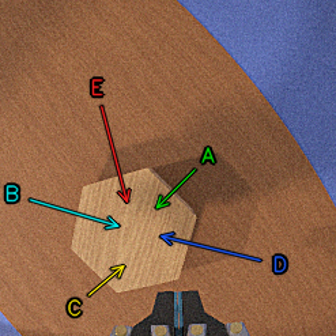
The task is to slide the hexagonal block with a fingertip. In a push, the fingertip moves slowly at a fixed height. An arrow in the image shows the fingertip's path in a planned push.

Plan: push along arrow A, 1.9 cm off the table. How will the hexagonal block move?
It slides along with almost no turn.
